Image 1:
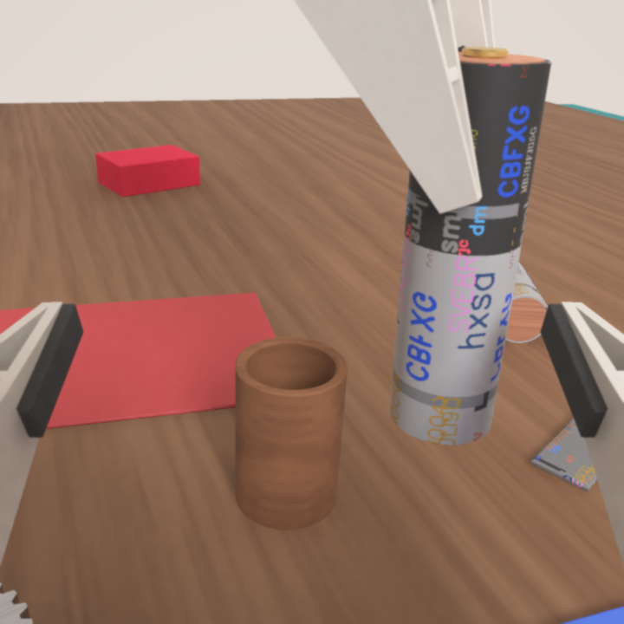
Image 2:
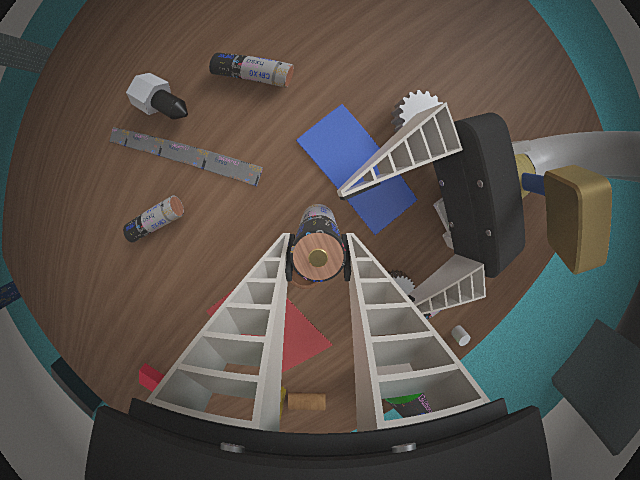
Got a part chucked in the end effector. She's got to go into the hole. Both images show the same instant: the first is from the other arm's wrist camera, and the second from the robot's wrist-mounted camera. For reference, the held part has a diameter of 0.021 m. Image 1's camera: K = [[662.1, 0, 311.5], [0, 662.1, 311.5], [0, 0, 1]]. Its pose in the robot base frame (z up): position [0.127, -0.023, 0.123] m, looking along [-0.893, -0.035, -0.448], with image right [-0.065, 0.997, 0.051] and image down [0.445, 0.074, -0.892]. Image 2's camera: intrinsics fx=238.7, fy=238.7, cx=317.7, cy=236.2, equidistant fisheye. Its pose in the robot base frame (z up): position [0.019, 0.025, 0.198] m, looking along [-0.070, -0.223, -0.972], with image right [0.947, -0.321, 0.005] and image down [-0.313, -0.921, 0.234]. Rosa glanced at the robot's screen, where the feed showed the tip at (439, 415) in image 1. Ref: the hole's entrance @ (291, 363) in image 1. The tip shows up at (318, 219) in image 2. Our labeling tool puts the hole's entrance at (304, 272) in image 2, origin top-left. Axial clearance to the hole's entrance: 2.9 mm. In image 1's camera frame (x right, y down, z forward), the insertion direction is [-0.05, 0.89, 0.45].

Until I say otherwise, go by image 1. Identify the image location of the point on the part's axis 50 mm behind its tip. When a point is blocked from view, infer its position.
(469, 178)
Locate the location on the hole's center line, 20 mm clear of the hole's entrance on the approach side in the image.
(294, 287)
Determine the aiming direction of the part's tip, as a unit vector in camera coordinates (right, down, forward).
[-0.02, 0.90, 0.43]
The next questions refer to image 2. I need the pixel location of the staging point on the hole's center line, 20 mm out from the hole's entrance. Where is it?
(303, 283)
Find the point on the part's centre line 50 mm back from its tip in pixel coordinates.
(318, 241)
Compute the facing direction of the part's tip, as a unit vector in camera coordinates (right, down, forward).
[0.00, -0.27, 0.96]
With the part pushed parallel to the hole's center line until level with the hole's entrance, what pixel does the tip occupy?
(318, 219)
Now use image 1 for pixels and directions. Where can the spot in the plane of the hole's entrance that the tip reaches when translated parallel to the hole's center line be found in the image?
(438, 427)
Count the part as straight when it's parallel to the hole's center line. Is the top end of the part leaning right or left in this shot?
Left.
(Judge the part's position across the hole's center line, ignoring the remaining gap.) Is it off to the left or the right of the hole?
right
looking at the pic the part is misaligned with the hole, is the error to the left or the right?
to the right
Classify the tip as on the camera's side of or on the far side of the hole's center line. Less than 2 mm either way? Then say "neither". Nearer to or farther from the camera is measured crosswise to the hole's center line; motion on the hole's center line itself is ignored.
Camera's side
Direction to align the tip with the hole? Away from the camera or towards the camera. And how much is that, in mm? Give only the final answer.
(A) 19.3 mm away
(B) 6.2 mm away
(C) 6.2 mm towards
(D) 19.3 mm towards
A
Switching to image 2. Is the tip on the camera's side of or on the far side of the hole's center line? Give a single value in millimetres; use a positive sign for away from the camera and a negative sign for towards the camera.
-38.6
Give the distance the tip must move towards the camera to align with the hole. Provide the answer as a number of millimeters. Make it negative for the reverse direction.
-38.6
